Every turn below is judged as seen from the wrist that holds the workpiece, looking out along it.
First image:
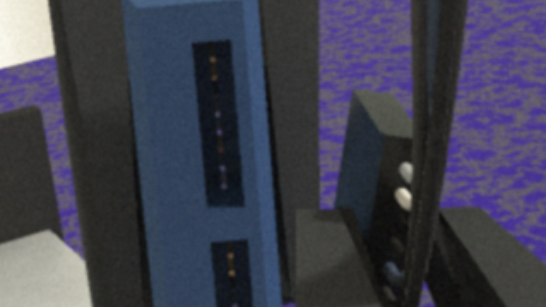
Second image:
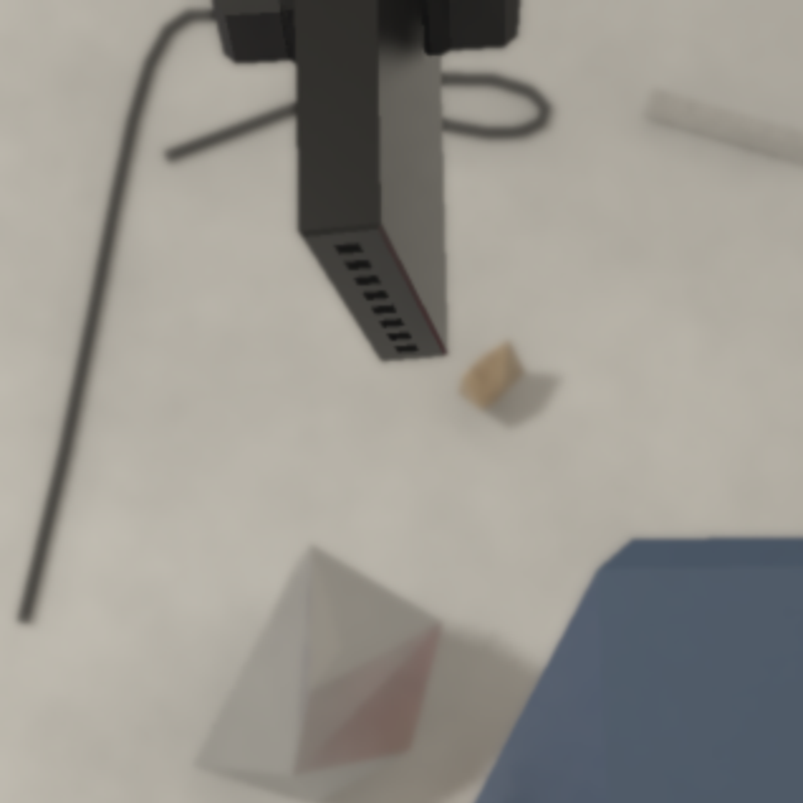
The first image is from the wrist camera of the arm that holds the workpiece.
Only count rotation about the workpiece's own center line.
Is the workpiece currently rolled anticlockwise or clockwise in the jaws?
Clockwise

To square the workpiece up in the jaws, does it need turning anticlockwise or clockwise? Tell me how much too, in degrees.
Anticlockwise, 8°
